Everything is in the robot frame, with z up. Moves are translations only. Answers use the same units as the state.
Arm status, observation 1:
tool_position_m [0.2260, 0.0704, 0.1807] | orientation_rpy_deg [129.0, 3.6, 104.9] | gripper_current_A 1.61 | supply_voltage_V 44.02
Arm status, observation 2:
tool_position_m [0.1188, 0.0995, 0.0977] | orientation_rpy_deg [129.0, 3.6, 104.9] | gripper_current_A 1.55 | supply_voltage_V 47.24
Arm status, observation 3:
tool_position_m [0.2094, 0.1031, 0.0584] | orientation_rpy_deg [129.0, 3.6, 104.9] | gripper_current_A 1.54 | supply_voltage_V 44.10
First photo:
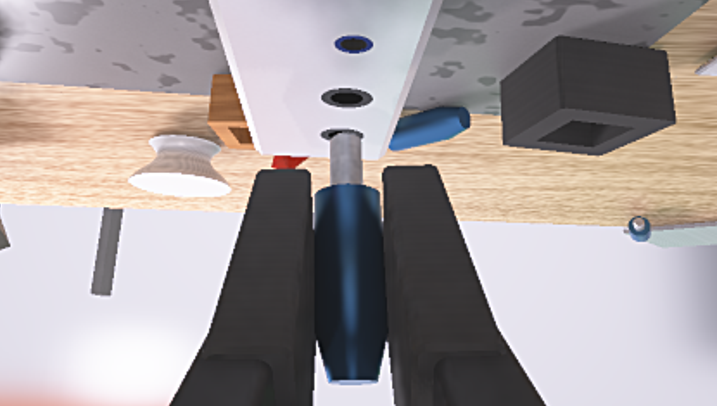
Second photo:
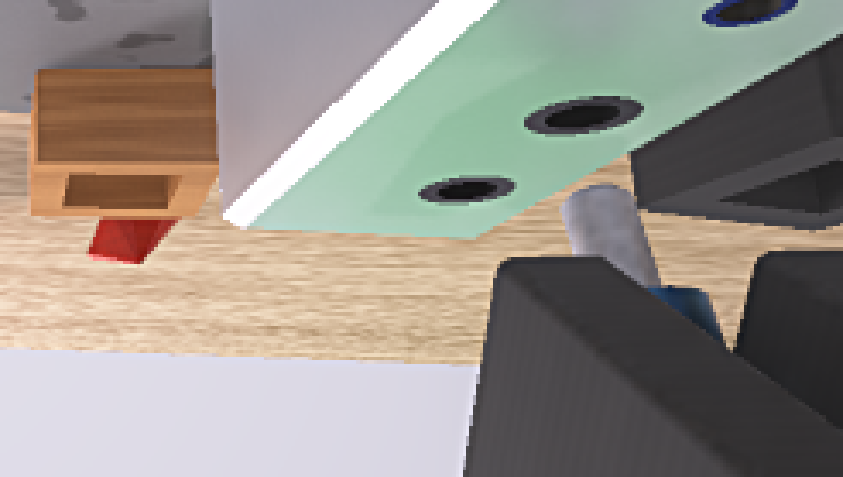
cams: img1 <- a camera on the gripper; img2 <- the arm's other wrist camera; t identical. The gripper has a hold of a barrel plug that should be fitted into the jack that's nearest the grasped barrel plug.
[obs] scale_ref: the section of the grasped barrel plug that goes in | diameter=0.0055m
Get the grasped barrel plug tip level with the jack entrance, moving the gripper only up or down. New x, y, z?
[0.2094, 0.1031, 0.0511]
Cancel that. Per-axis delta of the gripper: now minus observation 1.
[-0.0166, 0.0327, -0.1223]
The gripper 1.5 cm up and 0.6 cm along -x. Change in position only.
[-0.0060, 0.0000, 0.0150]
